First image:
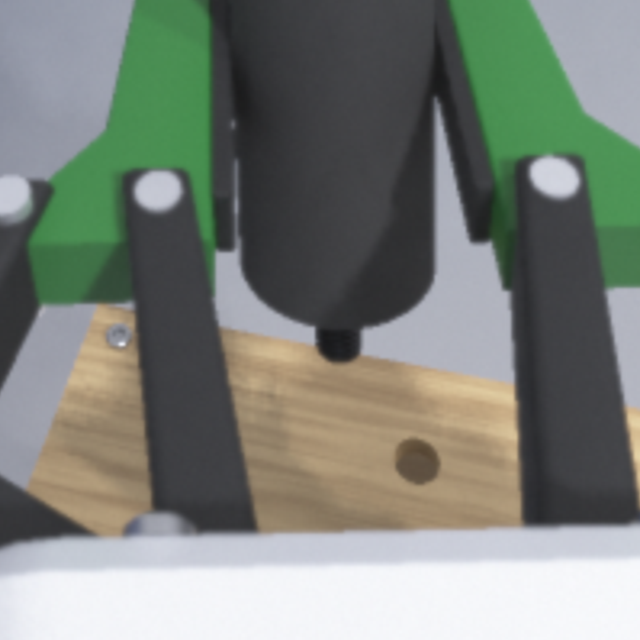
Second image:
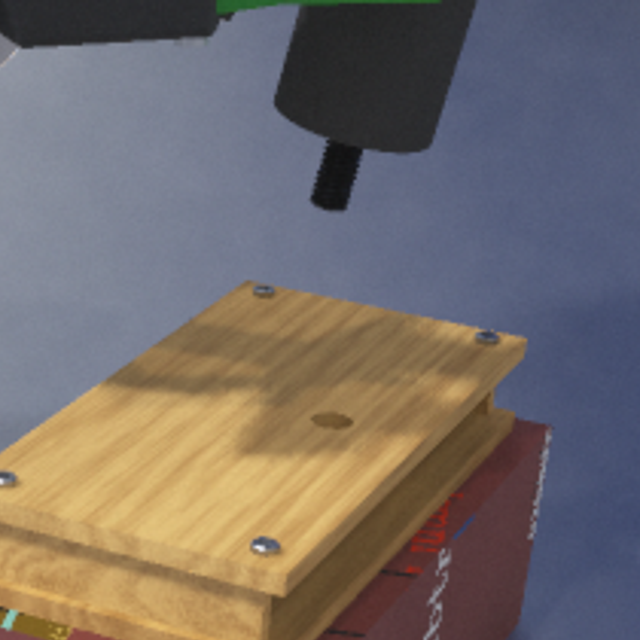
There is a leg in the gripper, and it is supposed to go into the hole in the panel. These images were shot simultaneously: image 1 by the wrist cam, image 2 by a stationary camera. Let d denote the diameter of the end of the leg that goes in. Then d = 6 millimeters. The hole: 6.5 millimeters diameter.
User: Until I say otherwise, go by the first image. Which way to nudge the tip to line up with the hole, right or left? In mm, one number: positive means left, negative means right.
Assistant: -10
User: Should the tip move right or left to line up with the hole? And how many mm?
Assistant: 10 mm right
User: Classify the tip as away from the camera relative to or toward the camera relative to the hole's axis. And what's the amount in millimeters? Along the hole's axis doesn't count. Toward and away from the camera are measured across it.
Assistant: 7 mm toward
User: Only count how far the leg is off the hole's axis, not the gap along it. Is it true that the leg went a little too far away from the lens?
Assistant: No
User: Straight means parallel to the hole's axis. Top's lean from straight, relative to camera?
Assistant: 10° away from the camera.
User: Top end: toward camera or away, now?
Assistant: away
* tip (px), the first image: (338, 347)
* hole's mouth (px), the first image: (416, 460)
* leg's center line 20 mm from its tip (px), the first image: (335, 208)
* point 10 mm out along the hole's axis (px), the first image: (417, 412)
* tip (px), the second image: (327, 205)
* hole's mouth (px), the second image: (332, 420)
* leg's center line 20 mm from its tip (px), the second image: (365, 78)
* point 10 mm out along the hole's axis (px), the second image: (339, 359)
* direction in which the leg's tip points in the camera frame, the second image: [-0.21, 0.82, 0.54]
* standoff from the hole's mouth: 30 mm
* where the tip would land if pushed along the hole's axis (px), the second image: (306, 390)
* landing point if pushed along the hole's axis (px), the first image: (341, 503)
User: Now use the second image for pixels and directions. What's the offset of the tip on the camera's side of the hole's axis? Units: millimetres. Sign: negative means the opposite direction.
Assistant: -12
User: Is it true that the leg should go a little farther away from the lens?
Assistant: No
